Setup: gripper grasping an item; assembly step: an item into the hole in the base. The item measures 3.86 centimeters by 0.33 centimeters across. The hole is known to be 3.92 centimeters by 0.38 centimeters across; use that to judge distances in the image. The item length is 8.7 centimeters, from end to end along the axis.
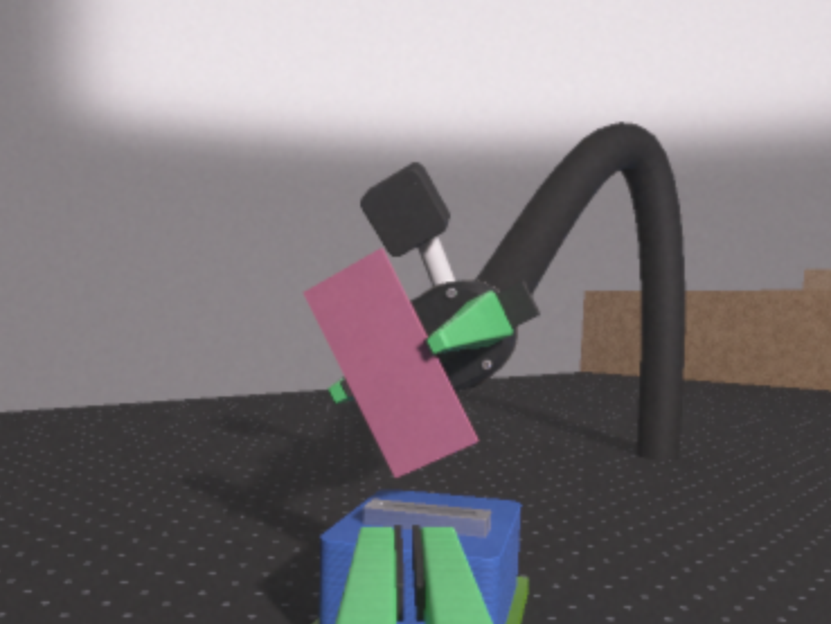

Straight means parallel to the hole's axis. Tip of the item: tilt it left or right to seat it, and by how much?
Left by 28°

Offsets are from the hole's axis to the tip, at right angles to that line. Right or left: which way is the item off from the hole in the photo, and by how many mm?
Right, 2.9 mm

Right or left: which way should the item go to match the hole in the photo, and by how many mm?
Left, 2.9 mm

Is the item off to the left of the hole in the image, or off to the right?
It's off to the right.

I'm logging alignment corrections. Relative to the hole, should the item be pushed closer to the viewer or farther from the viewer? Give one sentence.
It should be pushed closer to the viewer.

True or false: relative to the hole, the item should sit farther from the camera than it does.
False

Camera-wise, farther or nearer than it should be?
Farther

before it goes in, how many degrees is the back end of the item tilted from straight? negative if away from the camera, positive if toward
-2°

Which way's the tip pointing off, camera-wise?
Toward the camera.
